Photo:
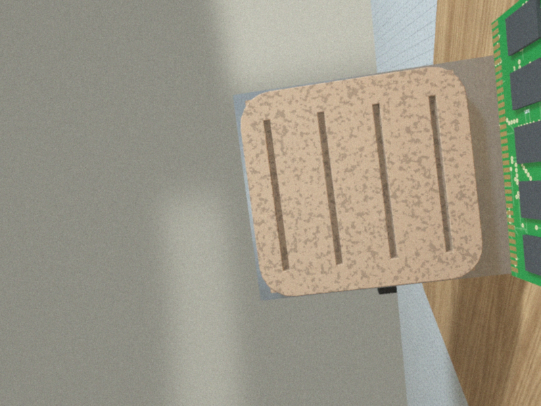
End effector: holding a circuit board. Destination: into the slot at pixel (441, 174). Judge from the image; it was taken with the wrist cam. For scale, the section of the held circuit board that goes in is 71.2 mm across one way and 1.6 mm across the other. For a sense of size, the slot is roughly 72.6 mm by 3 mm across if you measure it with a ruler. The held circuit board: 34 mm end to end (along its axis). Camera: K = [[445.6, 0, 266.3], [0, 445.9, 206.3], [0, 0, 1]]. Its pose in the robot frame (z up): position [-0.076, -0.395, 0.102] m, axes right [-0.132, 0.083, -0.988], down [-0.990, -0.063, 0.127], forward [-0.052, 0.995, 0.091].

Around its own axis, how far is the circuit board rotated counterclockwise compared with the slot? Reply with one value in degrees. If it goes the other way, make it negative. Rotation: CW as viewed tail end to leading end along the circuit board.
-2
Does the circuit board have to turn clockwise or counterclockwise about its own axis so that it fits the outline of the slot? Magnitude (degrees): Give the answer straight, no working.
counterclockwise, 2°
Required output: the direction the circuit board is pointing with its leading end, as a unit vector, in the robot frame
[-0.02, 1.00, 0.03]
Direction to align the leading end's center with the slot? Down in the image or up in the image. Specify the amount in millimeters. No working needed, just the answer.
down, 7 mm
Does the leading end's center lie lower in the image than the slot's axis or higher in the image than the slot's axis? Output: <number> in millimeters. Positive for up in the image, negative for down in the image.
7
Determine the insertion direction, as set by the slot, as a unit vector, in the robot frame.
[0.00, 1.00, 0.00]
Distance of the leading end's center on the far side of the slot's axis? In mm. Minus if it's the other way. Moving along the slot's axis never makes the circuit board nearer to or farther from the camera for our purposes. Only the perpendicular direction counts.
-6
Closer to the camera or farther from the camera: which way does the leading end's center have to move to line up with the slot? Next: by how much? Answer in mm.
farther, 6 mm
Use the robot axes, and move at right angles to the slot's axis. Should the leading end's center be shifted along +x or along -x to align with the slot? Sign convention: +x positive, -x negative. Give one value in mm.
-7
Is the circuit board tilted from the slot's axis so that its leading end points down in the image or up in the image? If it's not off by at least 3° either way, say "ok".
ok
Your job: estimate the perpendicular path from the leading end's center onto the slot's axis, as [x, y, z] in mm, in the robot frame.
[-7.0, 0.0, -6.1]
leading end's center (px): (504, 150)
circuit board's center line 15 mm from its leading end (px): (532, 144)
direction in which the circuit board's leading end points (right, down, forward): [0.05, -0.04, 1.00]
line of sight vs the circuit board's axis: 25°
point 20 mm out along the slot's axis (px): (455, 174)
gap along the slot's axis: 81 mm
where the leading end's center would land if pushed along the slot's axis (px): (426, 161)
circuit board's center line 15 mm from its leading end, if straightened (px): (531, 146)
